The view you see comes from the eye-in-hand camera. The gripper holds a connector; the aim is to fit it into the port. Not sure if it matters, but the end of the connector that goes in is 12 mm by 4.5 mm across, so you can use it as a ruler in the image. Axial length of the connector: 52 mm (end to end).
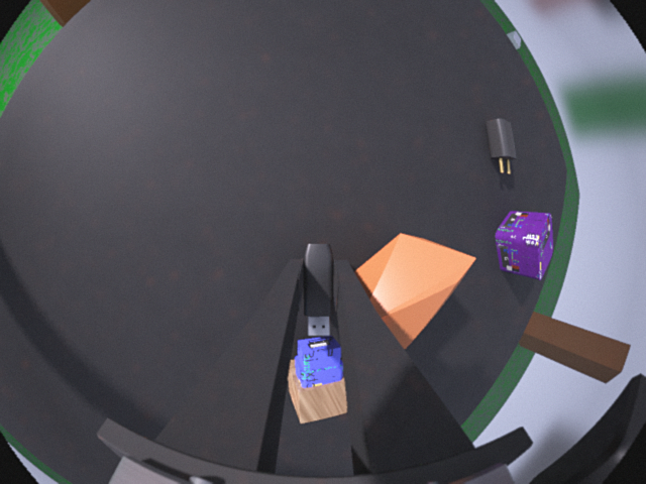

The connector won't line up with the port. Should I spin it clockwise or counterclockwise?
Spin it 19° counterclockwise.

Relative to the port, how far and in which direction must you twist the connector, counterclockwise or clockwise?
Twist it 19° counterclockwise.

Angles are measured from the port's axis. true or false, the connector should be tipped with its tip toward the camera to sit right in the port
false
